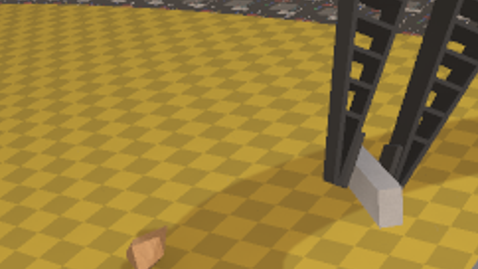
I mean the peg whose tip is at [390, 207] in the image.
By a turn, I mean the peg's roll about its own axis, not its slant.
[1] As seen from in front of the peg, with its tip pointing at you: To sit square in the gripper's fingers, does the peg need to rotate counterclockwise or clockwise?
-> clockwise
